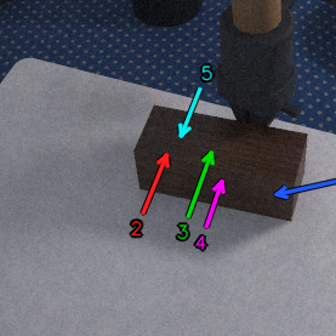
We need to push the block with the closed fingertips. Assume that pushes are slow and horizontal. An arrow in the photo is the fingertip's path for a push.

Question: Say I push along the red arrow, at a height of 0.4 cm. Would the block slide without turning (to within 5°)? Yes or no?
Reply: No

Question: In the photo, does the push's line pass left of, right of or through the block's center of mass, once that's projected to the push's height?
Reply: Left of it

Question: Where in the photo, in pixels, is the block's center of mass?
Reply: [221, 162]

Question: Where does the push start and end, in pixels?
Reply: From [143, 212] to [166, 155]
